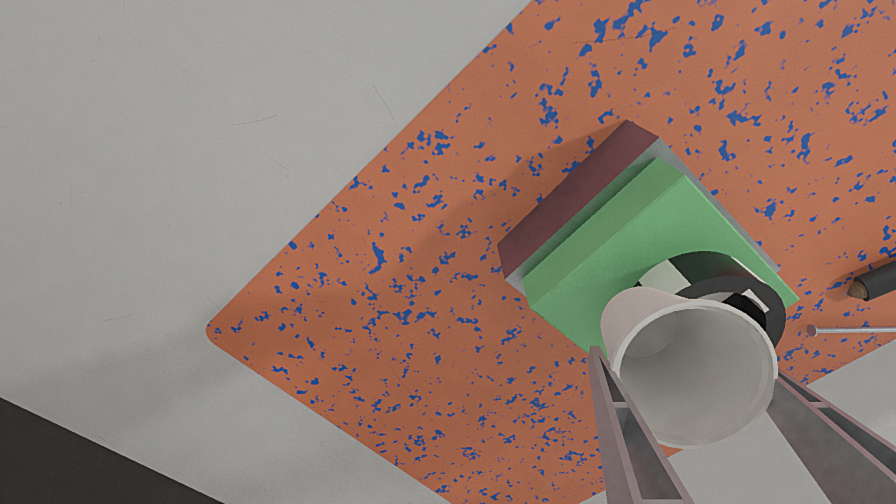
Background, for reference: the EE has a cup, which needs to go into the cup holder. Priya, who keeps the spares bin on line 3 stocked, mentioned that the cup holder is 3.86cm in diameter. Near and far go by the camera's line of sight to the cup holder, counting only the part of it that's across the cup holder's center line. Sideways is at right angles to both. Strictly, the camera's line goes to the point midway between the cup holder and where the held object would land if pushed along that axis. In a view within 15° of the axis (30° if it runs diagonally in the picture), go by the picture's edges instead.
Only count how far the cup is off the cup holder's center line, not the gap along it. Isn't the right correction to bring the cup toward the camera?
No

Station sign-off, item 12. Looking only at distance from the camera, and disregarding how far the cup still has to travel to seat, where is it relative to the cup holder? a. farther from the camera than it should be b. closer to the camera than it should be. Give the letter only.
b

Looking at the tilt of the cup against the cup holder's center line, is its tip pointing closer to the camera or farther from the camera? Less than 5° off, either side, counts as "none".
farther

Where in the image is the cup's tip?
(639, 323)

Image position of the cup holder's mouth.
(711, 336)

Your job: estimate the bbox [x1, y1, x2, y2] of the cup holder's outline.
[658, 292, 766, 375]

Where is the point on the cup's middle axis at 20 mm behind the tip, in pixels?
(662, 346)

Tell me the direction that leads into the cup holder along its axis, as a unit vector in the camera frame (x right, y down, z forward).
[0.00, -0.46, 0.89]

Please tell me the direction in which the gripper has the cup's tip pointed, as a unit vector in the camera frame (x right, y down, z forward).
[0.08, -0.19, 0.98]

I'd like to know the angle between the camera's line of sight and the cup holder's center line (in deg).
47

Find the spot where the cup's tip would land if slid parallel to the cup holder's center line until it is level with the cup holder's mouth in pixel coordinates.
(629, 307)
